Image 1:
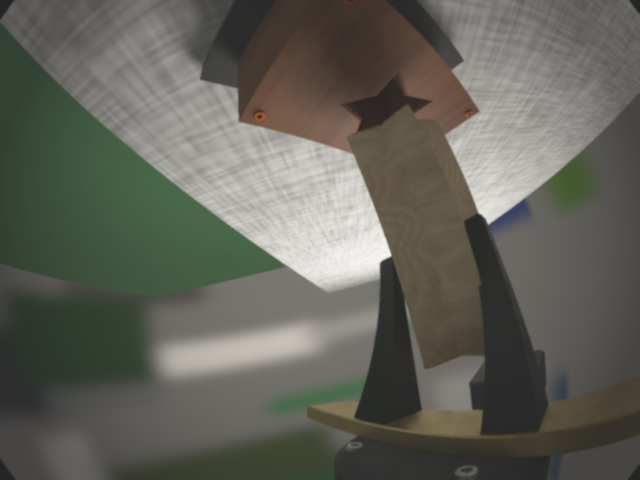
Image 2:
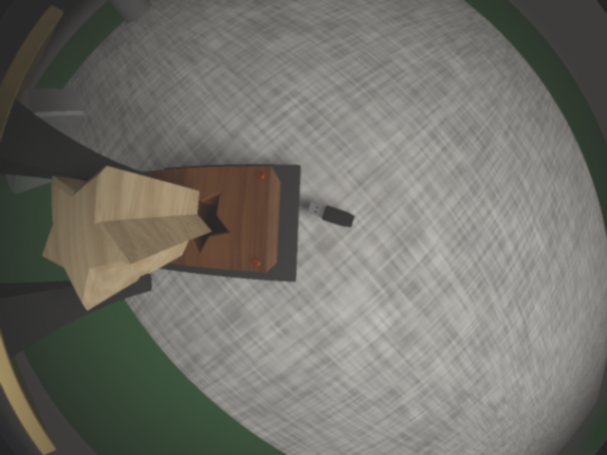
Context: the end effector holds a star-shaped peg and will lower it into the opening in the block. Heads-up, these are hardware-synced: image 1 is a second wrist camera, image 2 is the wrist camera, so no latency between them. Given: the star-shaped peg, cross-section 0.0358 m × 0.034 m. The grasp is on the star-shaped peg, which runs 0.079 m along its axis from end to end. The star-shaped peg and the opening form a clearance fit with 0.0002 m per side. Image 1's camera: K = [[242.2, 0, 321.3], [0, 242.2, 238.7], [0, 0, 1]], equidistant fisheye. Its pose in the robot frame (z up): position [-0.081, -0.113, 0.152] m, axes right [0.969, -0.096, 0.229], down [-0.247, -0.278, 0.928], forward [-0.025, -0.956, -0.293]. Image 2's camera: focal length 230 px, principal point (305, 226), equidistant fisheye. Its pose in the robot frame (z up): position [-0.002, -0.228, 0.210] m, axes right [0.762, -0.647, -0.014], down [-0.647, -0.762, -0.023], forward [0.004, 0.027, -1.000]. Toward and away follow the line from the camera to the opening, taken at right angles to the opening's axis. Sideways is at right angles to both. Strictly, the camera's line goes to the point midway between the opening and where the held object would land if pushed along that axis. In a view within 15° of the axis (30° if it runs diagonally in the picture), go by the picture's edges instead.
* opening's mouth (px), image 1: (386, 112)
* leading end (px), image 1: (389, 132)
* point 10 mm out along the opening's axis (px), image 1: (396, 130)
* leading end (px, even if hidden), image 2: (181, 220)
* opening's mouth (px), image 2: (199, 219)
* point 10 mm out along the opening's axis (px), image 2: (191, 218)
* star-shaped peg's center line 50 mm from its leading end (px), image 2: (131, 227)
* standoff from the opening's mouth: 13 mm
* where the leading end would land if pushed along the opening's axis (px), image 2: (192, 221)
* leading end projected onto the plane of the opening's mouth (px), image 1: (377, 109)
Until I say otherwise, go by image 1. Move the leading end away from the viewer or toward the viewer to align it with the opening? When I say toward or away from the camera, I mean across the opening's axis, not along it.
away
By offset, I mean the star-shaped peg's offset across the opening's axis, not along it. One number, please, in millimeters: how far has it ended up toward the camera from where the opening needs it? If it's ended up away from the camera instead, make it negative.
+4 mm
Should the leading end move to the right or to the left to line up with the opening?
right
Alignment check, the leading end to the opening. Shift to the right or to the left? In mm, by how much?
right, 3 mm
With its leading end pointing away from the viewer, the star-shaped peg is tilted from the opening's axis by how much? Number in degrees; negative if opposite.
-12
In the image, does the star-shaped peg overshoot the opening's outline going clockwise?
No.
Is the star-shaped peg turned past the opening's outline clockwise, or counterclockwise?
counterclockwise
